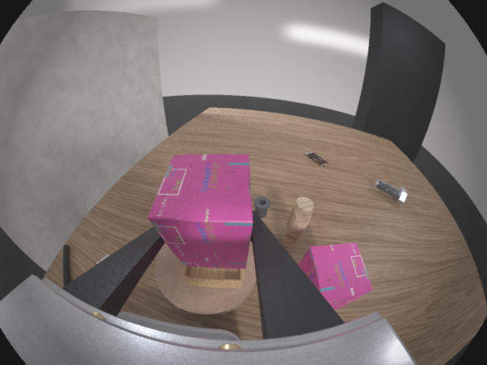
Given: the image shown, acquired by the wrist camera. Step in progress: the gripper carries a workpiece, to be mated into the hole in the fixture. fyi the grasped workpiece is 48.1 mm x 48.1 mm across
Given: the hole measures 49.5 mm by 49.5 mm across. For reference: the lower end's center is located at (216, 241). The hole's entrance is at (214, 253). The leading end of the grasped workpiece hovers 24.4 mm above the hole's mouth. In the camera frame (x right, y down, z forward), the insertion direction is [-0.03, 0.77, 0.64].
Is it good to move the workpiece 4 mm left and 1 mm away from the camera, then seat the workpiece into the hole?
Not yet. Swing the workpiece's back end 2 deg right and 6 deg away from the camera, pivoting on its lower end. Then make that move, and guide it straight in.
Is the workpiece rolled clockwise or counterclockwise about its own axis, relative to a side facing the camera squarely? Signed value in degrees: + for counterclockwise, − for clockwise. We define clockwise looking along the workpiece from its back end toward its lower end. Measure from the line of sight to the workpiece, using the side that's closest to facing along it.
-16
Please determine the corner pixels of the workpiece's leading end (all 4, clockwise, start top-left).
(193, 217), (244, 218), (244, 268), (185, 265)
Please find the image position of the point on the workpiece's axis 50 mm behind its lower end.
(208, 205)
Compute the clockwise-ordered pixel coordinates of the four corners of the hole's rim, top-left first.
(193, 231), (240, 233), (240, 278), (184, 275)
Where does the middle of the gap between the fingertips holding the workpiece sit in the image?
(215, 215)
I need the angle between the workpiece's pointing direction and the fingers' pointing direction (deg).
56 deg
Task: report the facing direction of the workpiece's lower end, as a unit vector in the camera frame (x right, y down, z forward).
[-0.02, 0.69, 0.72]
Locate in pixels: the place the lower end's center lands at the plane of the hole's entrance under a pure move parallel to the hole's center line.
(218, 254)
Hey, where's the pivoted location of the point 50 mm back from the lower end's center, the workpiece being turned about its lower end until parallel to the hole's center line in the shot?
(210, 197)
